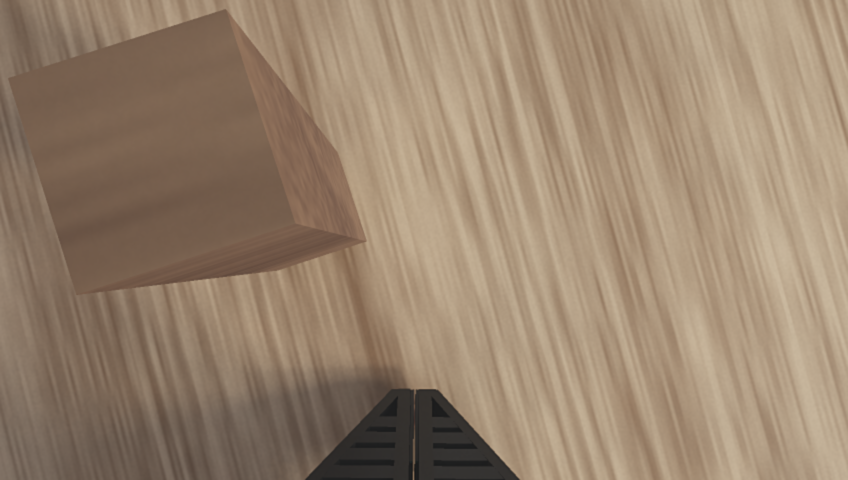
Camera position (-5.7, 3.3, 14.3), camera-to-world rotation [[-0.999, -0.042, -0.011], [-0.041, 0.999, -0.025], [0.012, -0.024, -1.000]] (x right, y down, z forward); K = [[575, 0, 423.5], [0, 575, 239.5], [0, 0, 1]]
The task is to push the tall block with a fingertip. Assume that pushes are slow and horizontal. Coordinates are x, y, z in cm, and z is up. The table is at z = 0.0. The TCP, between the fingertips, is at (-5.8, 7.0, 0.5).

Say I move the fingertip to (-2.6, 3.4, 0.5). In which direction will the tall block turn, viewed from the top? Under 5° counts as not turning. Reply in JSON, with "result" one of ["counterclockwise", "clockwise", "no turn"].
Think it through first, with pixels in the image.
The push goes from (414, 408) to (288, 249).
In the image, it goes mostly up.
The center of mass is at (262, 193). Projected to the push's height, it's at (304, 210).
The push's line passes left of the center of mass.
Pushing up, left of the center of mass, turns it clockwise.
Answer: {"result": "clockwise"}

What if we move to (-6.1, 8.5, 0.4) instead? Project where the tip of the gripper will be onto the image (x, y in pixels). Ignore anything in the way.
(424, 470)
